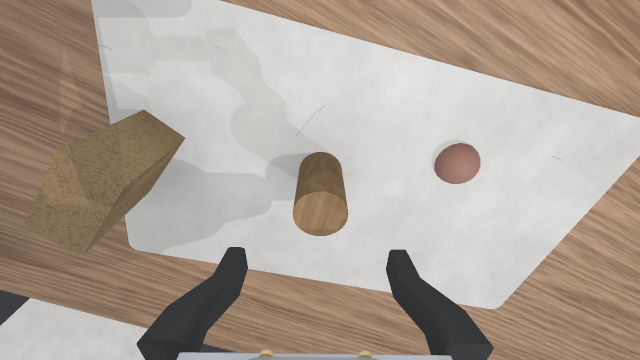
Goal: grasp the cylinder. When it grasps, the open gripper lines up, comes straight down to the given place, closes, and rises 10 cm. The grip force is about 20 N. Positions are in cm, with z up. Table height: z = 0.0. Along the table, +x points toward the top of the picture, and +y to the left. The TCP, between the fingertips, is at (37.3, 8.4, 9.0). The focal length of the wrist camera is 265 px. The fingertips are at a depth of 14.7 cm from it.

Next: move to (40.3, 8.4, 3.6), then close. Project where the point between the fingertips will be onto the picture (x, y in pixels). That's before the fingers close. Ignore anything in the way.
(318, 167)

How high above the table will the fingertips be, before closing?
3.6 cm

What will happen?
It slips out as the fingers close.

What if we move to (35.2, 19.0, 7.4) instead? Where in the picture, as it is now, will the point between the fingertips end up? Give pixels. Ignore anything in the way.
(152, 265)

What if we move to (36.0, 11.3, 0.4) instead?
(284, 194)
